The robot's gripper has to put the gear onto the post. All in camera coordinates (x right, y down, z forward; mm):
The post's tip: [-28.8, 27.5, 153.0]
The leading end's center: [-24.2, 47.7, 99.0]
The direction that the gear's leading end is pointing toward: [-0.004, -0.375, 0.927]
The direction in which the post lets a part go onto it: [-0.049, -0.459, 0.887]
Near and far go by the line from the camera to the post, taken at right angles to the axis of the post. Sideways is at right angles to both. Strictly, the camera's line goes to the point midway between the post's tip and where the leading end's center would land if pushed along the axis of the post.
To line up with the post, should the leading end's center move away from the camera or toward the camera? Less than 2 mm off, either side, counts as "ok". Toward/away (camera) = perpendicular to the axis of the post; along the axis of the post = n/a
Away

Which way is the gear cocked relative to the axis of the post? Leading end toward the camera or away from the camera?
Away

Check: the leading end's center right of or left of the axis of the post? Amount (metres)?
Right, 0.0002 m

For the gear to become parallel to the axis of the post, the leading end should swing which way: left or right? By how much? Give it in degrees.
Left, 3.7°
